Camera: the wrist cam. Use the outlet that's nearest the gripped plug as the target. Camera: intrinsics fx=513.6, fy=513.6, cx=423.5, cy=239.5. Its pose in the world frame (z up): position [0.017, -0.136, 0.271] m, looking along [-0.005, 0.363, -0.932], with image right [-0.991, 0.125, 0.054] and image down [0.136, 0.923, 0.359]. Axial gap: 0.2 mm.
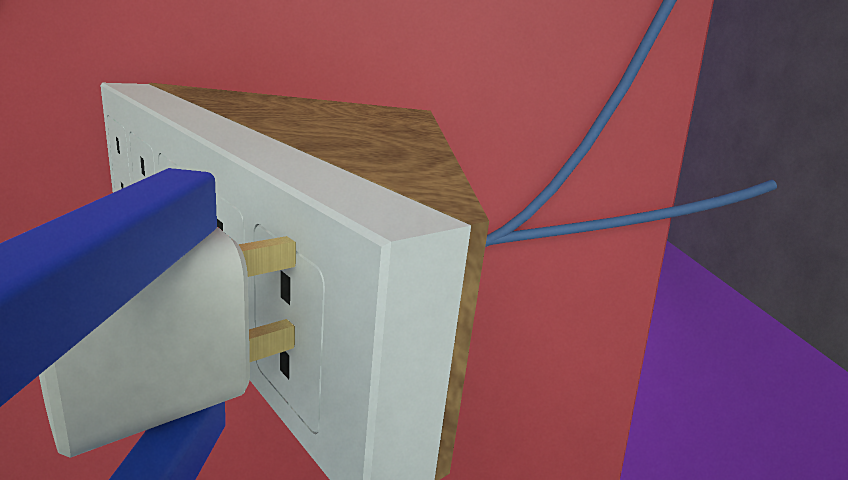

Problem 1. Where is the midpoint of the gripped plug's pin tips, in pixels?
(292, 293)

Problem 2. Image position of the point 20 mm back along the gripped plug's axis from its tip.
(207, 314)

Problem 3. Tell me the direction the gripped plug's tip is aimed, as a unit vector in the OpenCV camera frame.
[0.75, -0.16, 0.64]

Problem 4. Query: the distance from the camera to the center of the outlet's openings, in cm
13.7 cm

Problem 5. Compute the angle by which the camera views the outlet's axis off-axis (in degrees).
67.1 degrees

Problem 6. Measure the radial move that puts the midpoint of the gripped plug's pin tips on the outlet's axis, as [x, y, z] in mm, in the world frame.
[5.0, 10.5, -3.2]

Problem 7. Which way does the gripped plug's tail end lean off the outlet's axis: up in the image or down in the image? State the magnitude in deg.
Down, 0.3 degrees

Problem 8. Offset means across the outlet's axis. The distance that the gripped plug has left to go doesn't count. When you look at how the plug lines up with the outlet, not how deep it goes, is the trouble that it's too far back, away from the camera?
No

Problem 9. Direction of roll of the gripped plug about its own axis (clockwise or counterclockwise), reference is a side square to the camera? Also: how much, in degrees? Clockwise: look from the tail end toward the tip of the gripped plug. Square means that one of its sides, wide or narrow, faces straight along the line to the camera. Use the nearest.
Clockwise, 30.0 degrees

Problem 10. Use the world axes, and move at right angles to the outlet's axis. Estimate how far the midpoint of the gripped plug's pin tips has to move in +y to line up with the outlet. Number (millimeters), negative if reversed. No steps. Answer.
10.5

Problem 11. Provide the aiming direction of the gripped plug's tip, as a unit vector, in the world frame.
[-0.77, 0.18, -0.62]
